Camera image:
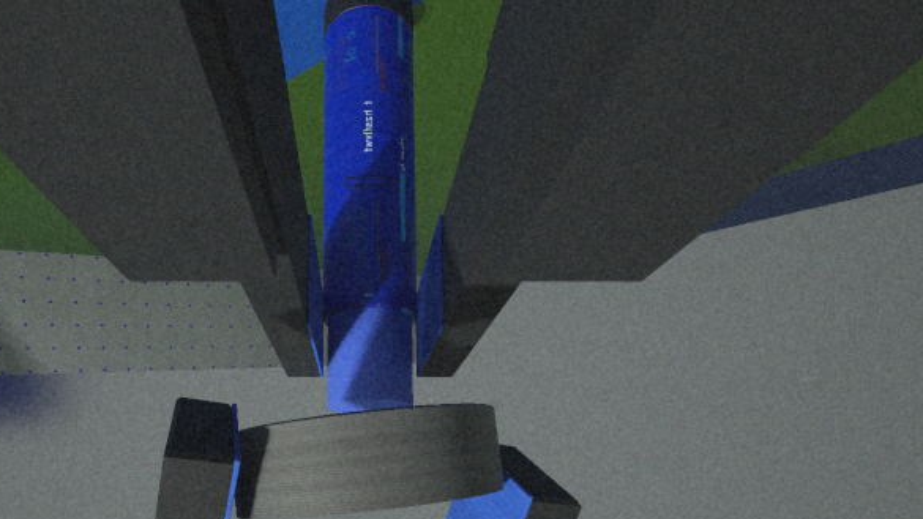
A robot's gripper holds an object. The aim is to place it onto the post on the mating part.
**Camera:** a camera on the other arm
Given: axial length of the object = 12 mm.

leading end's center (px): (361, 422)
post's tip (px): (370, 407)
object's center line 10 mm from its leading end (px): (368, 487)
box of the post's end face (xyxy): [327, 398, 412, 414]
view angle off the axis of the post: 80°
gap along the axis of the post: 12.4 mm
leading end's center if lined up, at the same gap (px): (370, 456)
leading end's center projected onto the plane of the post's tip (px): (361, 344)

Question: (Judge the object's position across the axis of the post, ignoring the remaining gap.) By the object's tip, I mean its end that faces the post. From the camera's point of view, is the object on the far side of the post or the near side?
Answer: The near side

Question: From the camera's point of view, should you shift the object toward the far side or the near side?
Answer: The far side

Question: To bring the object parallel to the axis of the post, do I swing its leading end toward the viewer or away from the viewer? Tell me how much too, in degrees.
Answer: 5° away

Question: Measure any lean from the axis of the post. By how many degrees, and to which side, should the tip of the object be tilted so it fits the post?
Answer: 6° to the right

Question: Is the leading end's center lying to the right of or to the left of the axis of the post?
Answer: left
